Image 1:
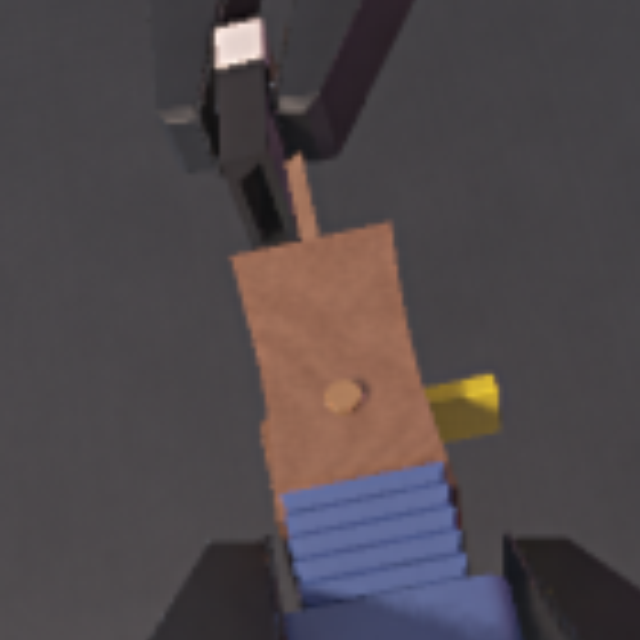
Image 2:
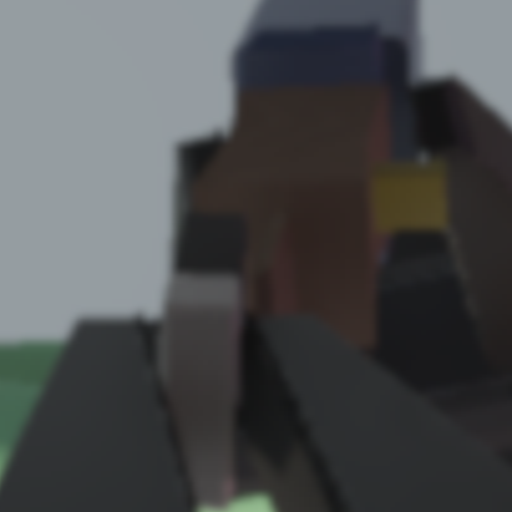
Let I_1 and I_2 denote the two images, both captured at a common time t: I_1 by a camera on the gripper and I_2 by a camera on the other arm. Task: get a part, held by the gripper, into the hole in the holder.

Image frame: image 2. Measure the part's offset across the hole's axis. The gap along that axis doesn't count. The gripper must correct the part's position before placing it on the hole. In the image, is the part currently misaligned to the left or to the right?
To the right

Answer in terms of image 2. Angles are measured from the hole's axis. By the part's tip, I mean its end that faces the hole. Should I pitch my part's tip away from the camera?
No.

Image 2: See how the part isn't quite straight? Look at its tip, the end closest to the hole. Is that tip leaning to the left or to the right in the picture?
Left

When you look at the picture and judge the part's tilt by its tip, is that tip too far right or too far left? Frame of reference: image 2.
The tip is too far left.

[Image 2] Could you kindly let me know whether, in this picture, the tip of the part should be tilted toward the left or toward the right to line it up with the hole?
The tip should be tilted toward the right.

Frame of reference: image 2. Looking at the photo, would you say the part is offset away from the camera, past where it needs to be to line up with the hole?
Yes

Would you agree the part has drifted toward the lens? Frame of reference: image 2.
No

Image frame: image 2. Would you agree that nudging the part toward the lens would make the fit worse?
No
